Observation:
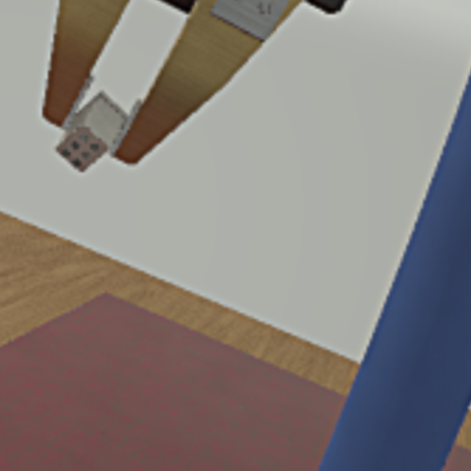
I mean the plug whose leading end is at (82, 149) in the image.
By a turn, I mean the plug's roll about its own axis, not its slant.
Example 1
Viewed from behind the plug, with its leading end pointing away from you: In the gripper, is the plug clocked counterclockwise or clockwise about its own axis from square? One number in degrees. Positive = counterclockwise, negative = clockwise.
16
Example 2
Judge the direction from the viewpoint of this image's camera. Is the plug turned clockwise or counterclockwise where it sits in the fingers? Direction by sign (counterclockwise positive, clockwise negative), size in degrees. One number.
-16
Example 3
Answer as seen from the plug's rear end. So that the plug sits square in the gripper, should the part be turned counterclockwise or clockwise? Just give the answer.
Clockwise
